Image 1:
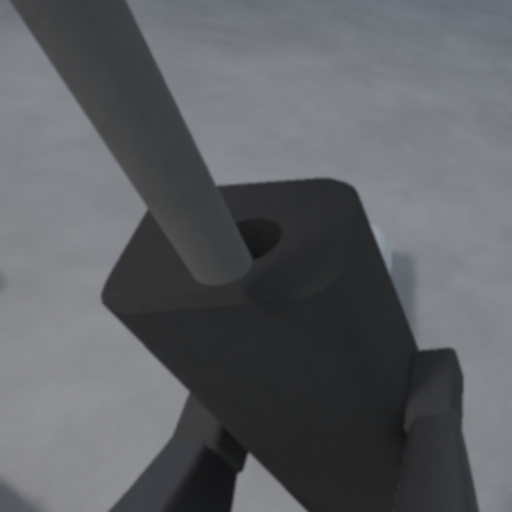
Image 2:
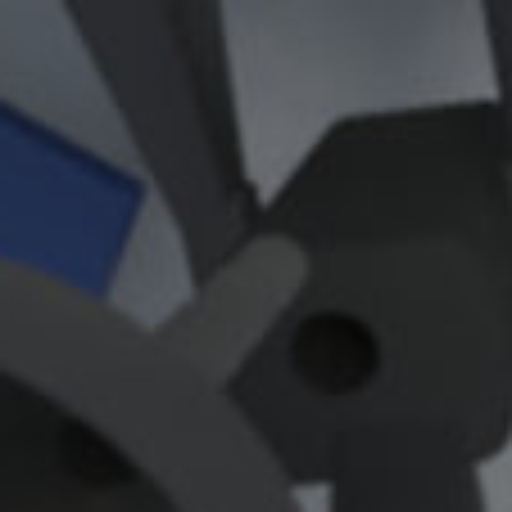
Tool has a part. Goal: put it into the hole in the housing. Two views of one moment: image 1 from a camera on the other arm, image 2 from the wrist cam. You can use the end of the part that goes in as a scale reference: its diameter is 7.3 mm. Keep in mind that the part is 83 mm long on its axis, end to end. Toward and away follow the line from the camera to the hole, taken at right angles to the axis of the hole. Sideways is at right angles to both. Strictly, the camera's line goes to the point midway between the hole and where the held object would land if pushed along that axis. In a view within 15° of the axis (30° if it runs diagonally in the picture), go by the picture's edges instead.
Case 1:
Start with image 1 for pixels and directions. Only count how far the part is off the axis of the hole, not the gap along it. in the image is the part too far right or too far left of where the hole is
too far left
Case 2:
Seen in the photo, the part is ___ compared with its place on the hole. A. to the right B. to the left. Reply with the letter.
B
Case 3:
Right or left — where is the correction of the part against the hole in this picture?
Right
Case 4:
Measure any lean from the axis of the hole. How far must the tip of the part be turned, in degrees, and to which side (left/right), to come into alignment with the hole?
4 degrees, right
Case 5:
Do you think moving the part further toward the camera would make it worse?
Yes
